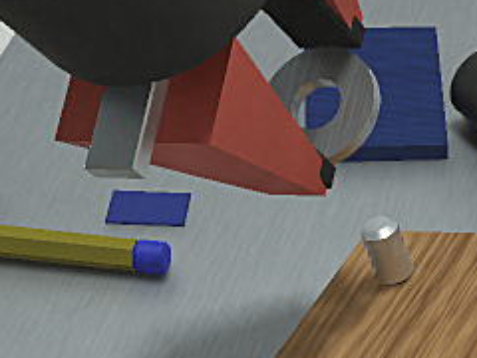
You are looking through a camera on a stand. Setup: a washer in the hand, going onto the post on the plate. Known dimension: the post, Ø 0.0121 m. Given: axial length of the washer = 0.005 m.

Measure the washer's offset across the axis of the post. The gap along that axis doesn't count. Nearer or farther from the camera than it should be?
nearer

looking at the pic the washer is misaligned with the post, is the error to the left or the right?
to the left

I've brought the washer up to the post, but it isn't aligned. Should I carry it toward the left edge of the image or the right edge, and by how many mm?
The right edge, 3.4 mm

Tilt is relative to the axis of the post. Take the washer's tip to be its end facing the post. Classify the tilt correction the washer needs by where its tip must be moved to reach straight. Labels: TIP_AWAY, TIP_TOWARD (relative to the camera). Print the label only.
TIP_TOWARD

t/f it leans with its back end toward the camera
true

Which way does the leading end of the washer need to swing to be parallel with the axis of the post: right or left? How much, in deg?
Left, 15°

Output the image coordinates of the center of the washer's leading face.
(322, 111)

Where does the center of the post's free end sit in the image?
(376, 223)

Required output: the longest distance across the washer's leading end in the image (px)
126 px

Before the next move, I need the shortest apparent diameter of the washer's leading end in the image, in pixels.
102 px

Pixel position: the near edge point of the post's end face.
(379, 230)

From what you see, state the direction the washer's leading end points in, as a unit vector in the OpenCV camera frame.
[0.33, 0.27, 0.91]

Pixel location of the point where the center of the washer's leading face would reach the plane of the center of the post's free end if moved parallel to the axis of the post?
(368, 233)

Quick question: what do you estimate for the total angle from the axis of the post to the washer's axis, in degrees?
32°

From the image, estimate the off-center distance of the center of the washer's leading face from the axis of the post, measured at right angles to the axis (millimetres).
5.0 mm
